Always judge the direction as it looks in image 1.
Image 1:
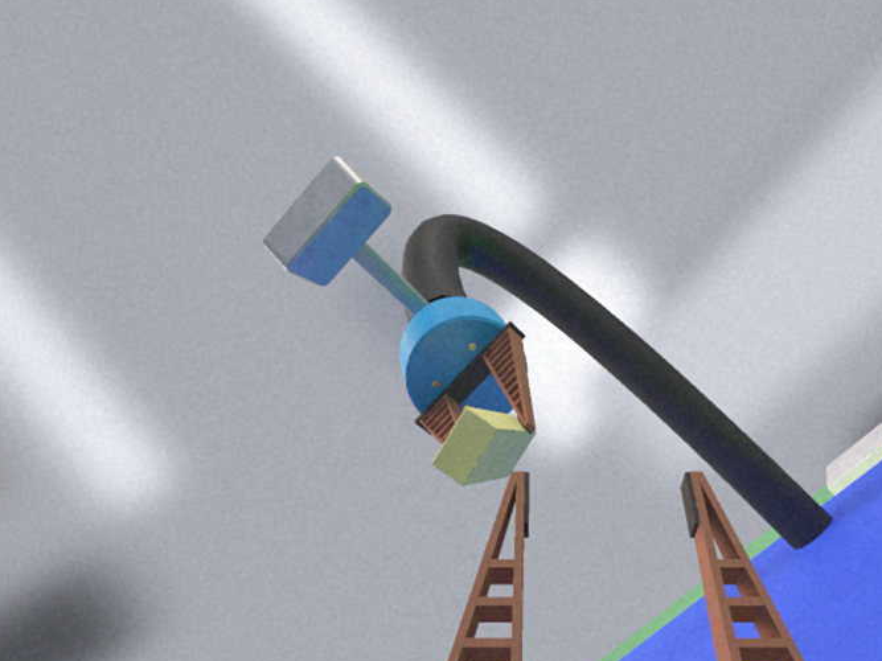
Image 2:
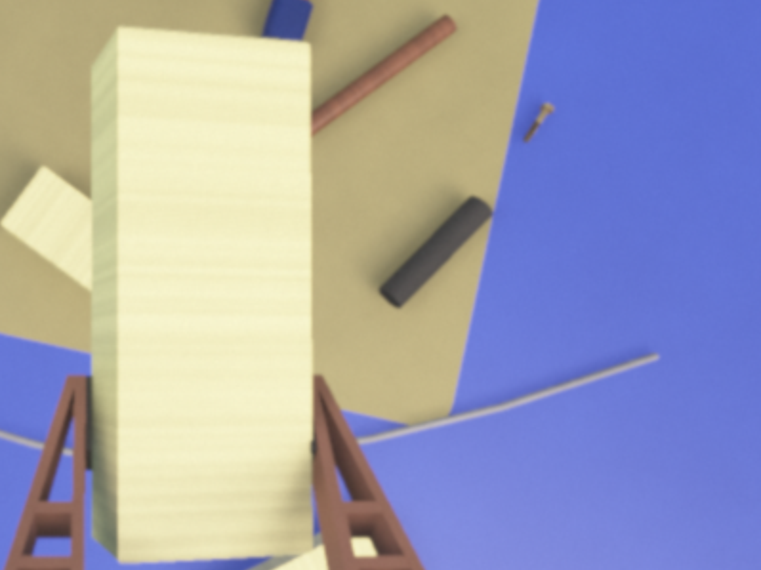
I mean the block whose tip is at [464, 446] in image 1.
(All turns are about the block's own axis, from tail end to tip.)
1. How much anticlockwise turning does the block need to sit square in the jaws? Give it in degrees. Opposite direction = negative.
-13

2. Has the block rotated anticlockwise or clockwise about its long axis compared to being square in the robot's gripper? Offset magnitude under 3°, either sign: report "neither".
Anticlockwise
